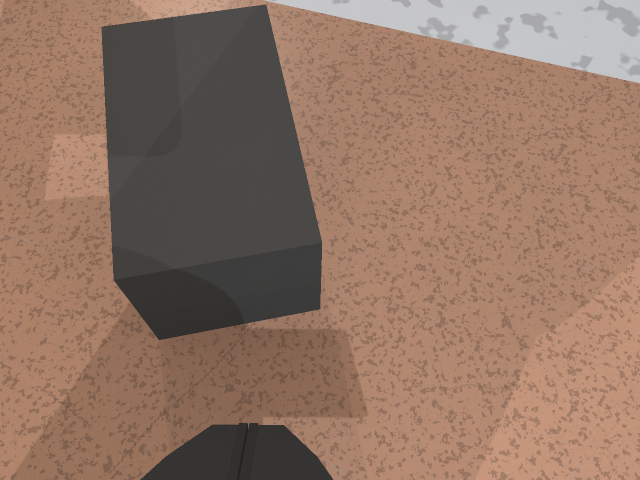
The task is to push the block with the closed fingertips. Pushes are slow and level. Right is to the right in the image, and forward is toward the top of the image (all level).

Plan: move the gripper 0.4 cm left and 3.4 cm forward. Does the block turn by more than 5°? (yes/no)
no

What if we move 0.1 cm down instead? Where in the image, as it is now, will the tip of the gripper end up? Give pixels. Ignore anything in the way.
(250, 448)

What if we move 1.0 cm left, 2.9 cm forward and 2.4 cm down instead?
(222, 323)

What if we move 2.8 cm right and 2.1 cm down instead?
(409, 464)
